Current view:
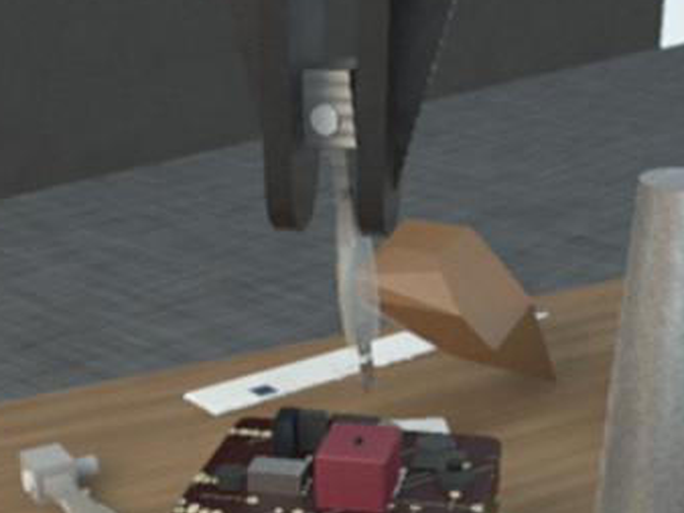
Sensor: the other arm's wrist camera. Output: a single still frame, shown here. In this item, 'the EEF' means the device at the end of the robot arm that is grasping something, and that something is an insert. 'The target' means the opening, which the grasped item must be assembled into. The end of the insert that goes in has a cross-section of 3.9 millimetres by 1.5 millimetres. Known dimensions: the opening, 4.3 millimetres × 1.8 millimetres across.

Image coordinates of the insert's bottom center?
(368, 390)
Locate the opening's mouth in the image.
(359, 440)
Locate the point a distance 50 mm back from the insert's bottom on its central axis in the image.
(341, 122)
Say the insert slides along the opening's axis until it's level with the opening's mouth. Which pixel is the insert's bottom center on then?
(369, 442)
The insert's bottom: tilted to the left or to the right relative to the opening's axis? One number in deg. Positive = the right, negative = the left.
+5
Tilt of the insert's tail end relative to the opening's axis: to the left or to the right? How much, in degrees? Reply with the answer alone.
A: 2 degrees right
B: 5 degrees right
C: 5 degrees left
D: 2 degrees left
C
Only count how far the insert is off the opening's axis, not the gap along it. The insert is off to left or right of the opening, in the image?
Right
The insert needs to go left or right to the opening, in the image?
Left
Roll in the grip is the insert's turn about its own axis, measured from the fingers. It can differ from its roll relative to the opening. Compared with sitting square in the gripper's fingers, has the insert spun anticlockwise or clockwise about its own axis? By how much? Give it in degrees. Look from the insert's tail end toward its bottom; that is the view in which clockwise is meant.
Can't tell exactly from this view: probably between 24 degrees clockwise and 20 degrees anticlockwise. I'd look again from closer, or from another side.
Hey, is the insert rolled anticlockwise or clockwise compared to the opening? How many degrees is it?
Unclear from this view: probably between 48 degrees clockwise and 3 degrees clockwise. A closer look or another angle would help.
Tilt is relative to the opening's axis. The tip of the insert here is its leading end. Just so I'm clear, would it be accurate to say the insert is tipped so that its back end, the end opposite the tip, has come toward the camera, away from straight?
Yes
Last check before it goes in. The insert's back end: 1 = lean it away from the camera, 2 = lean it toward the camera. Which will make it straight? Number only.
1
